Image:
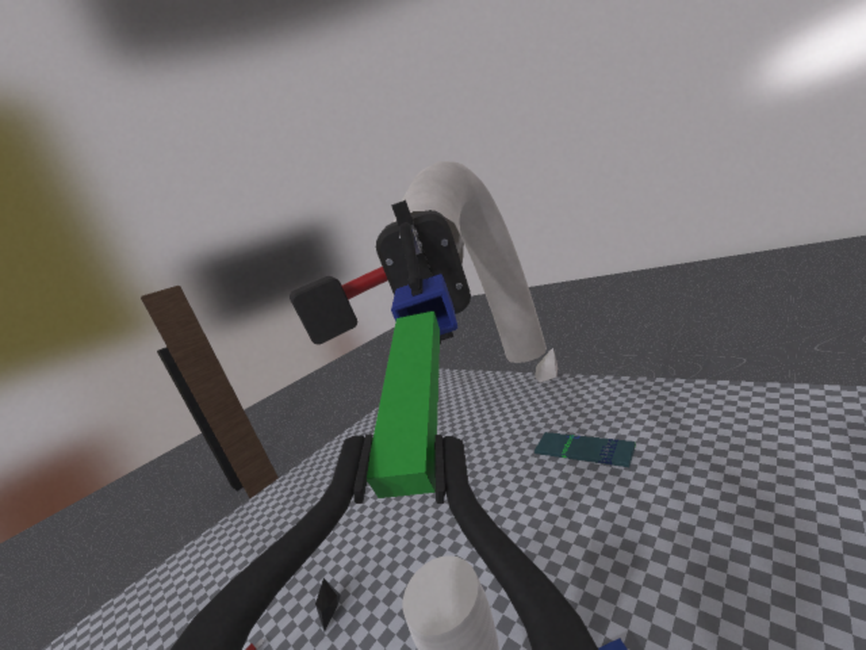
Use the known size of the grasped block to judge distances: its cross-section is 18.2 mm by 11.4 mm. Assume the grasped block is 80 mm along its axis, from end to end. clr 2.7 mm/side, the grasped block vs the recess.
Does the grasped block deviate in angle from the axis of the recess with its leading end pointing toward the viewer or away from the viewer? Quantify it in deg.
toward, 14°

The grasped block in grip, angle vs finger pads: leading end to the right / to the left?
right

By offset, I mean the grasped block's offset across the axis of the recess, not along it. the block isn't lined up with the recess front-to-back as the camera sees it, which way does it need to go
back, away from the camera

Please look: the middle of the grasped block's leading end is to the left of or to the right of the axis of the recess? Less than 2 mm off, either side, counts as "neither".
left

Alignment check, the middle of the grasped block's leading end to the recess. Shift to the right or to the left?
right

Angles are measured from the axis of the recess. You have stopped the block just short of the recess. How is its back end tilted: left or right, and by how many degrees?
Left, 3°

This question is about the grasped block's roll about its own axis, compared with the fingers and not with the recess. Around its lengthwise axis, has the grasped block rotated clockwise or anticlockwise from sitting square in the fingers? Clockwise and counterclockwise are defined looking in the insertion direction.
anticlockwise

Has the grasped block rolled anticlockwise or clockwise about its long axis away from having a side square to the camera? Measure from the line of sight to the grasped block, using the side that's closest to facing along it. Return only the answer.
anticlockwise

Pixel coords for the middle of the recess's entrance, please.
(424, 318)

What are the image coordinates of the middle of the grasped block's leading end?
(418, 324)

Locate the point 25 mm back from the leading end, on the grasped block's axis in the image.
(414, 360)

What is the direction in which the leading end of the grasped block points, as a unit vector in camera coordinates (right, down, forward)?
[0.03, -0.60, 0.80]

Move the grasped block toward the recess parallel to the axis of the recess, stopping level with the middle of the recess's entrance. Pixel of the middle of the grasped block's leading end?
(418, 314)
